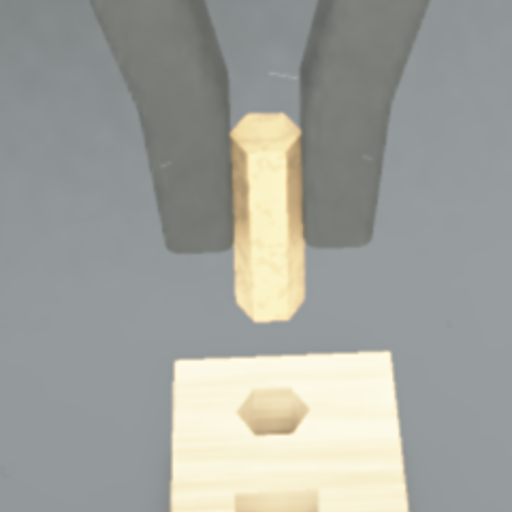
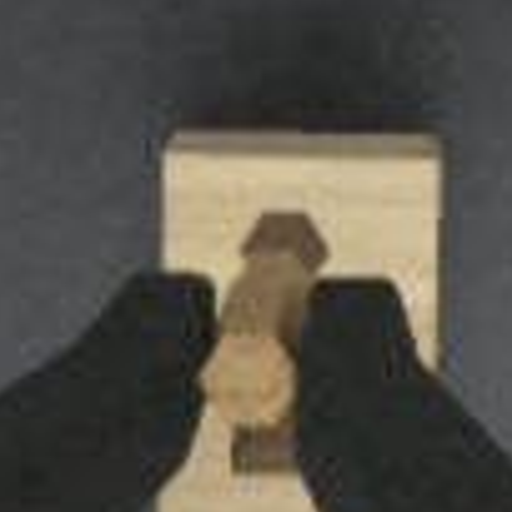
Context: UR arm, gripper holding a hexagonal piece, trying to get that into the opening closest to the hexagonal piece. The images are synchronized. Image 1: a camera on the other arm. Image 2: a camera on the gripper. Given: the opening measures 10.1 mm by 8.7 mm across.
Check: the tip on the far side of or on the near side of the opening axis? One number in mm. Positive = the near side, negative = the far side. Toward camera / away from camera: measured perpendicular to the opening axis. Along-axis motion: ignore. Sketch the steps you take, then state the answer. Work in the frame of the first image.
The first image: tip at (270, 300), opening at (273, 411)
The second image: tip at (272, 289), opening at (284, 251)
Let g be the gap along the axis, d the offset away from the first image's camera, and s the offset to the right in the first image
s ≈ 0.1 mm
In the first image it looks 14.0 mm out along the axis: 0.69 g + 0.72 d = 14.0
In the second image it looks 3.8 mm out along the axis: 0.27 g - 0.94 d - 0.21 s = 3.8
Solving: g = 18.9 mm, d = 1.4 mm
Final answer: -1.4
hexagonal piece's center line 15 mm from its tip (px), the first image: (267, 210)
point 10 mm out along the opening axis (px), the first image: (271, 357)
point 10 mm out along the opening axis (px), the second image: (278, 277)
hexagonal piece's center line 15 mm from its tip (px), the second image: (260, 336)
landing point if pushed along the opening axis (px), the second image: (285, 240)
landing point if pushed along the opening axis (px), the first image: (273, 403)
